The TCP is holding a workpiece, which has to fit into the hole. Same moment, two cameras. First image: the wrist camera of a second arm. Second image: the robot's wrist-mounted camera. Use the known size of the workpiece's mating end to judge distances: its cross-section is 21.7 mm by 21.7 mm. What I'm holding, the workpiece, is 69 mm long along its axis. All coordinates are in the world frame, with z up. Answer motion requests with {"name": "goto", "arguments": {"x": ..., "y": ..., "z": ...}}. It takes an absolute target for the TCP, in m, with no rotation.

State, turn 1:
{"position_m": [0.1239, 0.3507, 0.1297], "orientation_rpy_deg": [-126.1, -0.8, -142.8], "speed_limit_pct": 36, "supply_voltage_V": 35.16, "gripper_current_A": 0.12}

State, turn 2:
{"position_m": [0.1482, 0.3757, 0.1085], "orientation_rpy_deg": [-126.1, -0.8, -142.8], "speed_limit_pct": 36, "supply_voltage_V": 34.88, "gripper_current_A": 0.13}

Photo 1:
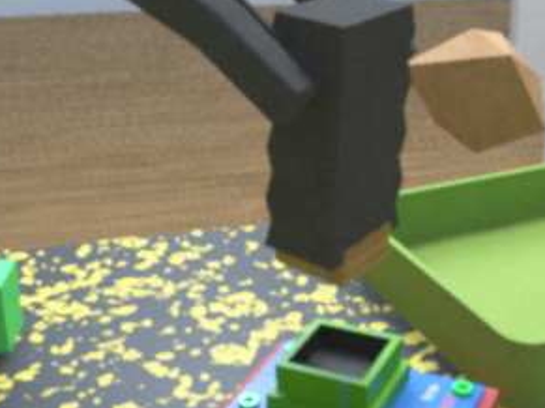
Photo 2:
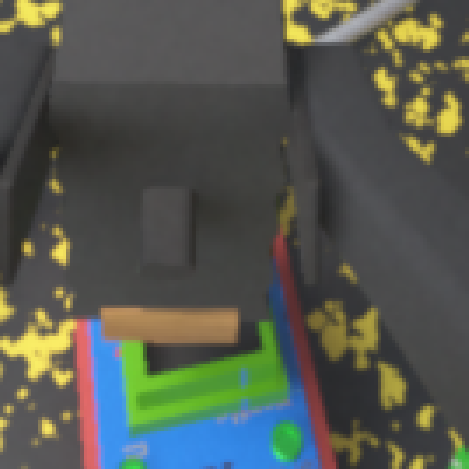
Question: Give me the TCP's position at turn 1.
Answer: [0.1239, 0.3507, 0.1297]

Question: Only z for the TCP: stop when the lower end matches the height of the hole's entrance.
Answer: {"name": "goto", "arguments": {"x": 0.1482, "y": 0.3757, "z": 0.0844}}

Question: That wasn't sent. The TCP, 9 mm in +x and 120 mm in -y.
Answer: {"name": "goto", "arguments": {"x": 0.1572, "y": 0.2557, "z": 0.1085}}
